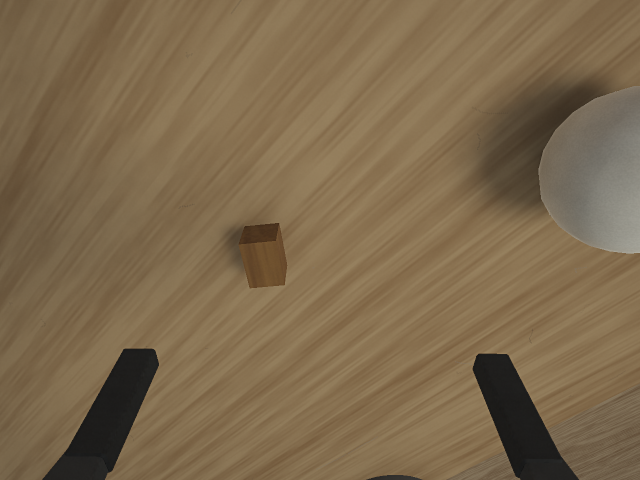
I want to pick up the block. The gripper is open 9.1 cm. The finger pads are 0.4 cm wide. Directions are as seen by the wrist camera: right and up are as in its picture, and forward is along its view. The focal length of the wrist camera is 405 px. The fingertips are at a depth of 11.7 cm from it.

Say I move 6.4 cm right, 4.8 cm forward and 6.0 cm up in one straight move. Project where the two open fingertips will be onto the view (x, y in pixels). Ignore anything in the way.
(362, 173) and (586, 177)

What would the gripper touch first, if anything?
The ball

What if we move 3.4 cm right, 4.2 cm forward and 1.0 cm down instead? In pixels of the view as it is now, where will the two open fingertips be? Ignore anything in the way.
(288, 352) and (520, 355)

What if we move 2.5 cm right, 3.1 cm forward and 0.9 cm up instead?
(261, 306) and (510, 310)

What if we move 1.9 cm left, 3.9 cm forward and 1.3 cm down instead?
(148, 361) and (385, 365)
